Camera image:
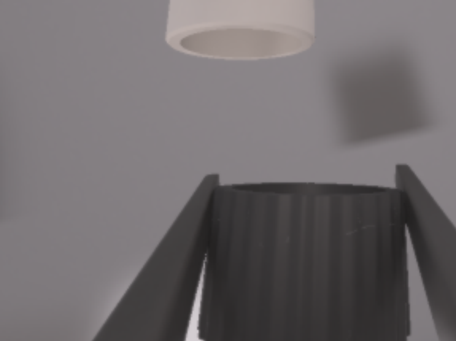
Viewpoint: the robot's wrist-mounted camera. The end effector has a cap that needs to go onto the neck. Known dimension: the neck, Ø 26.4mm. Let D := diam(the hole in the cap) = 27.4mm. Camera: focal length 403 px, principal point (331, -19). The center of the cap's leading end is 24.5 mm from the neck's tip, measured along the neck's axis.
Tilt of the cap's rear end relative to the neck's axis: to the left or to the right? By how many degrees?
4° left
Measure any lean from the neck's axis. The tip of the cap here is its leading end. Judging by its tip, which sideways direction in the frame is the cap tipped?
Right
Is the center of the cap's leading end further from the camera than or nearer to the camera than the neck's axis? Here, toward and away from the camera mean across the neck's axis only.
further
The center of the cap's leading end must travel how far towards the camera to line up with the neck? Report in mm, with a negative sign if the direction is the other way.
+7
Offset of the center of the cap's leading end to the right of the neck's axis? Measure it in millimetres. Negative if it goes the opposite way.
+12
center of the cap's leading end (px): (310, 187)
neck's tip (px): (242, 45)
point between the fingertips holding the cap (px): (308, 178)
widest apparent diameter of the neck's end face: 144 px
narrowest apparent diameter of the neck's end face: 34 px
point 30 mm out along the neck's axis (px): (235, 236)
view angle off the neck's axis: 76°
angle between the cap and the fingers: 53°
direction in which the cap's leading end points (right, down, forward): [0.02, -0.92, 0.40]
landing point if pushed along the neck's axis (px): (307, 52)
